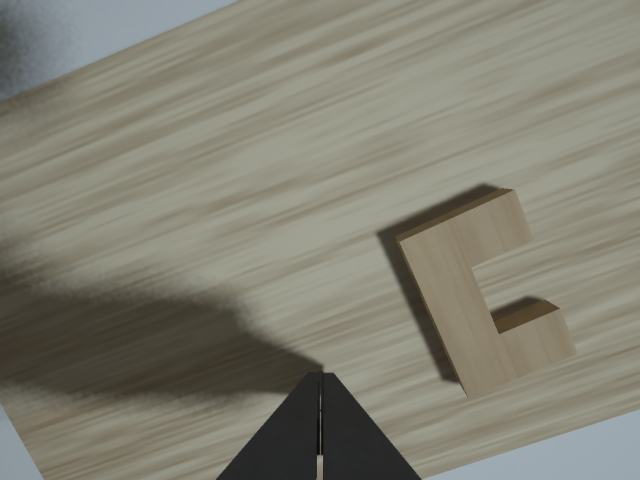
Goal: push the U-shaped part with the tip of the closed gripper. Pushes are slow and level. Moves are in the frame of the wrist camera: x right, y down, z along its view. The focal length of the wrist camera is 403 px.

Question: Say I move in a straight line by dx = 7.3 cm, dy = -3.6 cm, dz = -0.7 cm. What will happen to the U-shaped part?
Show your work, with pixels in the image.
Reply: The push goes from [320, 386] to [496, 304].
In the image, it goes mostly right.
The center of mass is at [477, 297].
The push's line passes below the center of mass.
Pushing right, below the center of mass, turns it counterclockwise.
Answer: It slides, and turns counterclockwise by about 20° (seen from above).

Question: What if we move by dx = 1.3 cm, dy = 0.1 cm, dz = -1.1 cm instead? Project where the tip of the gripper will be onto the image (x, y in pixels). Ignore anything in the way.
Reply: [352, 398]
